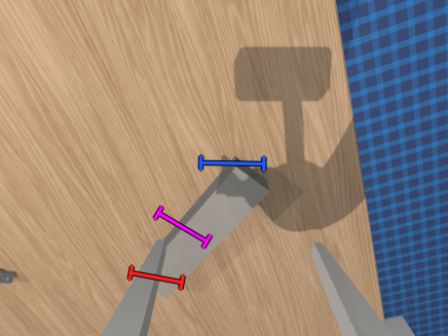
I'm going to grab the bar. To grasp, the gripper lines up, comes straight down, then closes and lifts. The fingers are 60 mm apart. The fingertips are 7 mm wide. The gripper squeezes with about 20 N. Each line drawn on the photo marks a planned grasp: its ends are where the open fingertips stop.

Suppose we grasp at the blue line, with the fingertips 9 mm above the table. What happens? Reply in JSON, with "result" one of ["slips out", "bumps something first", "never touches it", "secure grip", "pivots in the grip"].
{"result": "slips out"}
